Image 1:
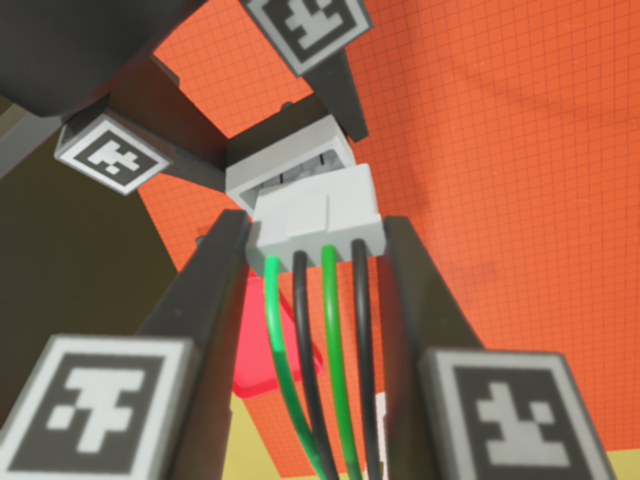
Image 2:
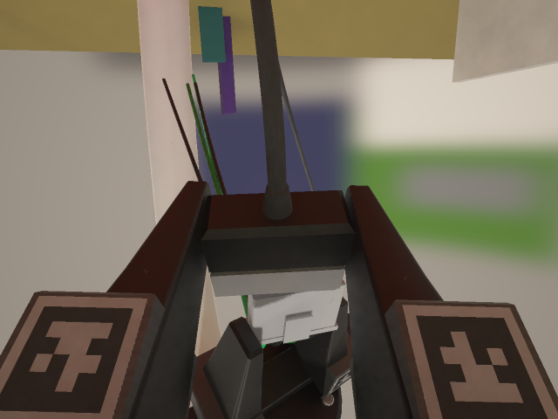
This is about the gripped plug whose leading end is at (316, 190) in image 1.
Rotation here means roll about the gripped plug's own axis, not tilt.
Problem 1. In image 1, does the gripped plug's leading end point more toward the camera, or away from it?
away
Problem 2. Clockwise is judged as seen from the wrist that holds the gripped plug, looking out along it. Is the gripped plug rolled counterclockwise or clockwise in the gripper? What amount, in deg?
counterclockwise, 19.0°
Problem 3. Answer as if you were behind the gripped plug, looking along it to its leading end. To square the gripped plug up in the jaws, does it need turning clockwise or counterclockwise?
clockwise
